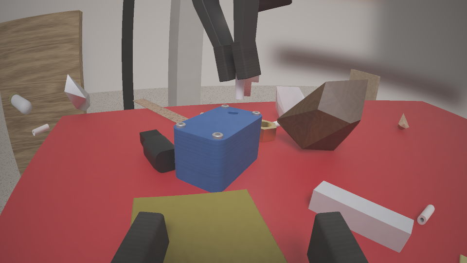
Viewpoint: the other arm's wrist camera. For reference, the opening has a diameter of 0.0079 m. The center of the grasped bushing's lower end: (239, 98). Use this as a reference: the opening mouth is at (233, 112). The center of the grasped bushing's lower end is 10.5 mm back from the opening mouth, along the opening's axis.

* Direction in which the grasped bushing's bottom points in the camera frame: [-0.03, 0.93, 0.38]
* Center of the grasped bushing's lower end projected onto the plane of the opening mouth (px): (238, 111)
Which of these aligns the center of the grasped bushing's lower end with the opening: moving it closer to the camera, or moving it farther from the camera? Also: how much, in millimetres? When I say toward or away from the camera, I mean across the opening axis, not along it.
Can't tell exactly from this view: somewhere between 10.0 mm closer and 2.0 mm farther. I'd look again from closer, or from another side.
